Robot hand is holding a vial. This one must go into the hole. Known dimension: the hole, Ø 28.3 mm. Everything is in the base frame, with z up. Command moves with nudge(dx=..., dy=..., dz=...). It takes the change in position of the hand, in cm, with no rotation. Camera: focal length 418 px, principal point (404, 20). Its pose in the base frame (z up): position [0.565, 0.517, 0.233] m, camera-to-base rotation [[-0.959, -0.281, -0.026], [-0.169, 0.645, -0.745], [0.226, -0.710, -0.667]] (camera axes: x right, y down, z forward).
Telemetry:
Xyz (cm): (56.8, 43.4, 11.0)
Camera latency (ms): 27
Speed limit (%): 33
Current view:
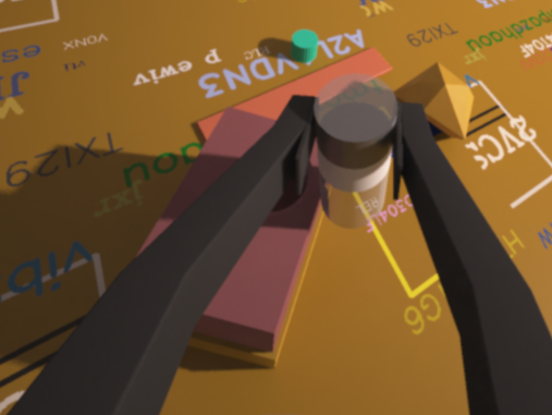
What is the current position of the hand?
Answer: (56.8, 43.4, 11.0)
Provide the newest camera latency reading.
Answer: 27 ms
